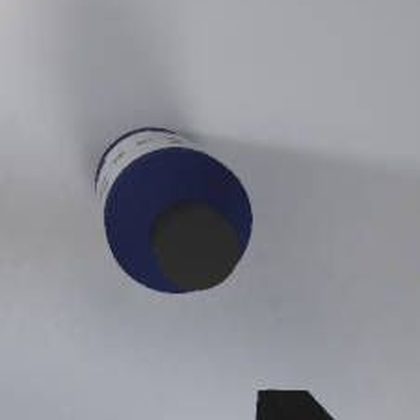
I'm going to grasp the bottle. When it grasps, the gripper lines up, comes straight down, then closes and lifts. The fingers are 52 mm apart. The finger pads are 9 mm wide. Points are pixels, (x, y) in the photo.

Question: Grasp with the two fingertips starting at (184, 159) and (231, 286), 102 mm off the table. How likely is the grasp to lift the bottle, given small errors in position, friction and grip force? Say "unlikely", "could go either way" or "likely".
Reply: could go either way
